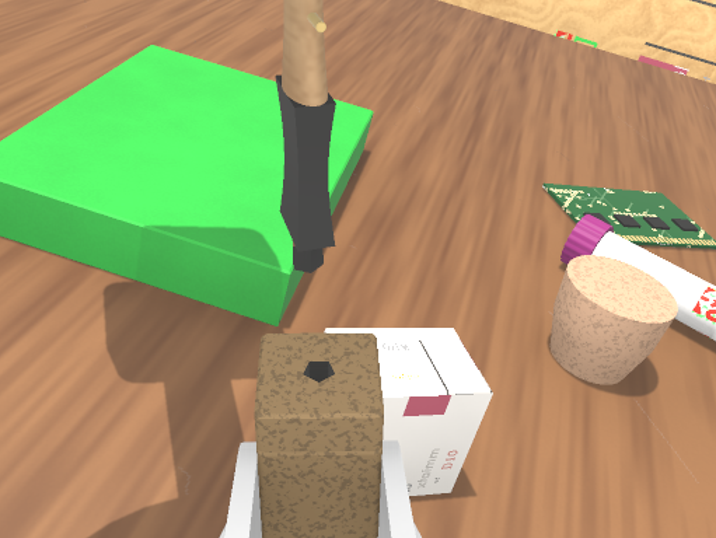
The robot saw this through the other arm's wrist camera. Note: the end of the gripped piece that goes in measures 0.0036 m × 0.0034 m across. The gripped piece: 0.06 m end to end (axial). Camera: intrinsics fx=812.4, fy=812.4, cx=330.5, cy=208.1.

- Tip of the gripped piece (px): (307, 264)
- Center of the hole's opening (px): (319, 370)
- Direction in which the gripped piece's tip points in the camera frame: [0.00, 0.86, 0.51]
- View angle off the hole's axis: 48 deg
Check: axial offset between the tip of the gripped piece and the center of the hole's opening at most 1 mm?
No
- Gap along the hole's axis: 0.0178 m
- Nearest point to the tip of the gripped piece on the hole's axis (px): (318, 256)
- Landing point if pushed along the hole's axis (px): (308, 380)
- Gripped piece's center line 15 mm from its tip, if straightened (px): (305, 148)
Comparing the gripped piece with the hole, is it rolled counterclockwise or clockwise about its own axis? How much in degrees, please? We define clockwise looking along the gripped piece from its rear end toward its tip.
15 deg counterclockwise
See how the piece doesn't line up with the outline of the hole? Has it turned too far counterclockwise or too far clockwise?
counterclockwise
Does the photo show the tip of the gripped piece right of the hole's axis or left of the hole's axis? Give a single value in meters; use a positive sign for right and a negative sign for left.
-0.0013
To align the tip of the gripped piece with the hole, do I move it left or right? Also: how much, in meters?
0.0013 m right
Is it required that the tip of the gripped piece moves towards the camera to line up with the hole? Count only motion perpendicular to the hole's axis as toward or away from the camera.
No
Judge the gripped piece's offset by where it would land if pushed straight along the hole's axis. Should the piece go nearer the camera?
No
